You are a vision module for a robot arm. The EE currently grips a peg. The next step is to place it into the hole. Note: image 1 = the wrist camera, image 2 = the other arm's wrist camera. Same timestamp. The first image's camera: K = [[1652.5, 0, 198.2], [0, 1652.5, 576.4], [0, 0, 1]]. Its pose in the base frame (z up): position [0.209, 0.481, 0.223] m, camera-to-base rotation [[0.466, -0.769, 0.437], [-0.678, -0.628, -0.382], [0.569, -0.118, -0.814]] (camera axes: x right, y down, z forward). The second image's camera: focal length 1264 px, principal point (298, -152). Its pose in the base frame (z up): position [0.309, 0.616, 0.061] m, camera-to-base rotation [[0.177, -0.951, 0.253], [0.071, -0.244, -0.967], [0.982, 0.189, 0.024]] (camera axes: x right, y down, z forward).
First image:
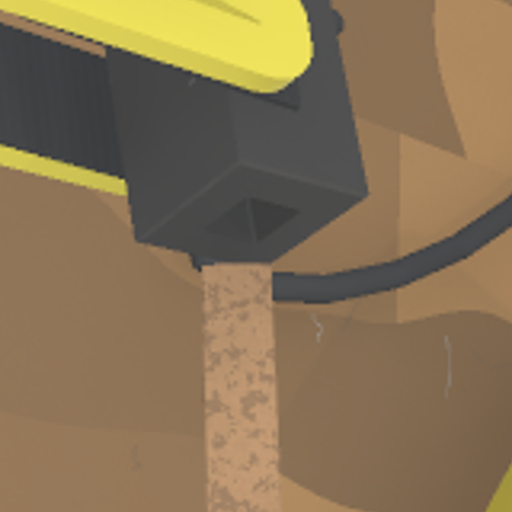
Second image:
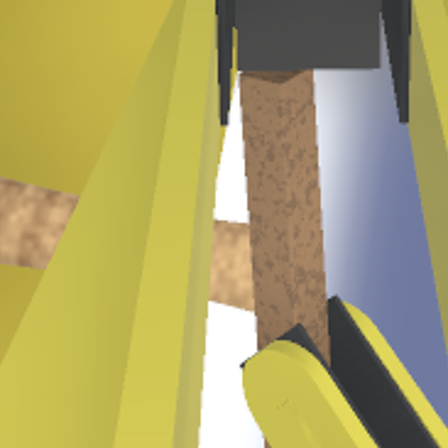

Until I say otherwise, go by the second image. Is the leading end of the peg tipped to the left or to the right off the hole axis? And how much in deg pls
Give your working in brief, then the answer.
Leading end at (275, 70)
30 mm back along its center line: (287, 254)
If it were straight, that would be at (278, 232)
The difference has a component of 9.2 px to the right
At about 6.39 px/mm, that's 9.2 / 6.39 = 1.4 mm
Its rear end leans asin(1.4 / 30) = 3° that way, so its leading end points to the left
Final answer: 3° left

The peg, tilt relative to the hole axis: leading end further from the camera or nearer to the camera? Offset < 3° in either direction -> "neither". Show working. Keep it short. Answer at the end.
Leading end at (275, 70)
30 mm back along its center line: (287, 254)
If it were straight, that would be at (278, 232)
The difference has a component of 26.0 px nearer to the camera
At about 4.3 px/mm, that's 26.0 / 4.3 = 6.0 mm
Its rear end leans asin(6.0 / 30) = 12° that way, so its leading end points further from the camera
Final answer: further
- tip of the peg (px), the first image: (236, 284)
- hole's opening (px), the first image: (251, 220)
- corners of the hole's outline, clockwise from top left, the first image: (201, 230), (246, 196), (302, 210), (256, 243)
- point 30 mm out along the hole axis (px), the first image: (293, 456)
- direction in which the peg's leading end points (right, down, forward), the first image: [-0.02, -0.91, 0.42]
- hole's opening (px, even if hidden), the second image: (306, 34)
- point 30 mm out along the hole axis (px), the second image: (307, 200)
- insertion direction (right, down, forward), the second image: [-0.01, -0.92, -0.38]
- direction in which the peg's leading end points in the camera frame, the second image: [-0.06, -0.98, -0.19]
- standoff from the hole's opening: 6.2 mm
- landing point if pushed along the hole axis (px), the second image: (275, 34)
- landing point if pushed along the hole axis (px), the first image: (228, 238)
